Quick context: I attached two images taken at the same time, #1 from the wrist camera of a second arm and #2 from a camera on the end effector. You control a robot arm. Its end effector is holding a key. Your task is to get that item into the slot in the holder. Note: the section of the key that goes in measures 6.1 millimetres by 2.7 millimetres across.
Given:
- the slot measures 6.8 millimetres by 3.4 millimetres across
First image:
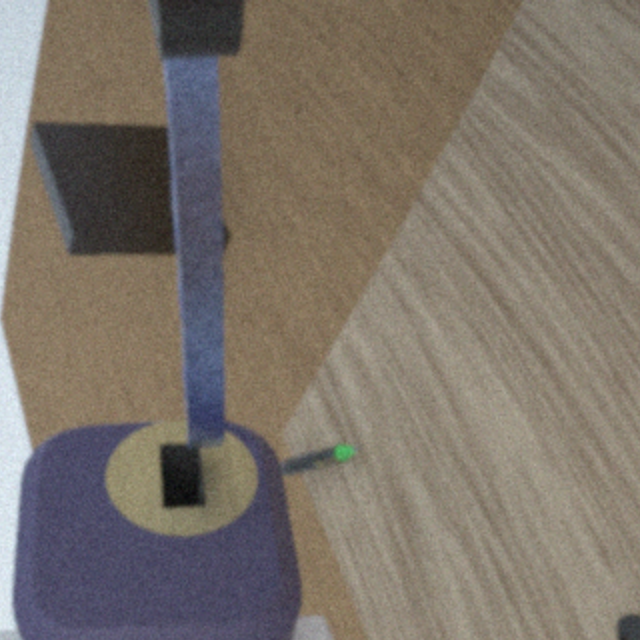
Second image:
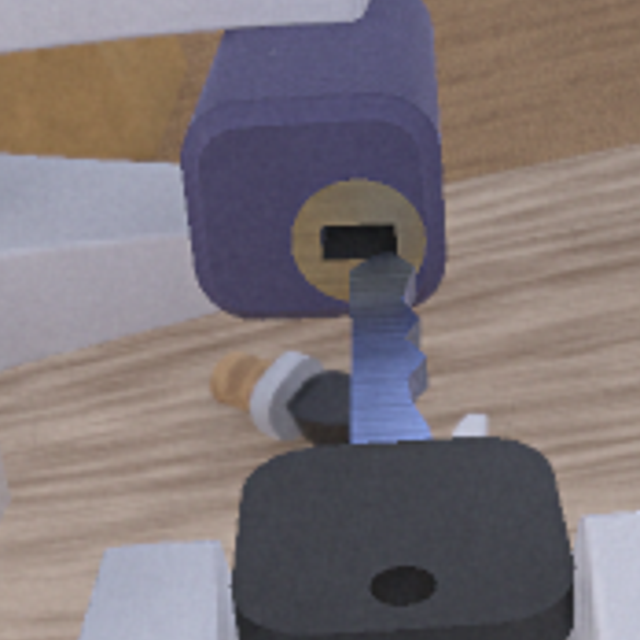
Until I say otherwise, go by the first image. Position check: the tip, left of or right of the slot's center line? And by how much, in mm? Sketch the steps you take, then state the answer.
Tip at [204, 439], slot at [181, 474]
Gap along the axis ≈ 1.5 mm
Pushed straight in, it lands at [203, 452]
Its miss has a component of 21.7 px right
Scale that way ≈ 12.41 px/mm
Offset = 21.7 / 12.41 = 1.7 mm
Answer: Right, 1.7 mm
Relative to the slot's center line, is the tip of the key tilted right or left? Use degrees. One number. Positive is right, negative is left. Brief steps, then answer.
Tip at [204, 439]
30 mm back along its center line: [189, 72]
If it were straight, that would be at [207, 78]
The difference has a component of 17.7 px left
At about 17.84 px/mm, that's 17.7 / 17.84 = 1.0 mm
Its rear end leans asin(1.0 / 30) = 2° that way, so its tip points right
Answer: 2
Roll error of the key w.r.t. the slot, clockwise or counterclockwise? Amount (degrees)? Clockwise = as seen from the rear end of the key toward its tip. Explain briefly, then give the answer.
Across its tip, its midline runs from [187, 441] to [220, 438]
Matched to the slot, that would run from [187, 440] to [220, 438]
So it's rolled about 0°
Answer: 0°
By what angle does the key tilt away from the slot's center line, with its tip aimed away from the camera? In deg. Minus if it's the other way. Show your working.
If it were straight, the key would be seen about 43° from end-on
It's seen about 45° from end-on
Its rear end leans 45 - 43 = 2° away from the camera, so its tip points towards the camera
Answer: -2
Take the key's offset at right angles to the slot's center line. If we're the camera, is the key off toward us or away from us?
away from us
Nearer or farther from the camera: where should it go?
nearer
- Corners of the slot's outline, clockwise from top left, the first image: [158, 444], [199, 442], [206, 507], [162, 509]
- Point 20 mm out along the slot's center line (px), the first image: [179, 265]
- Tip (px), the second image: [384, 267]
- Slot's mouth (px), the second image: [358, 241]
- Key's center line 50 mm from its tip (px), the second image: [405, 616]
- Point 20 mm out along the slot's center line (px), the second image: [351, 352]
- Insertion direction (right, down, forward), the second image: [0.07, -0.49, 0.87]
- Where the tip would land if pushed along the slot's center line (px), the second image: [384, 260]
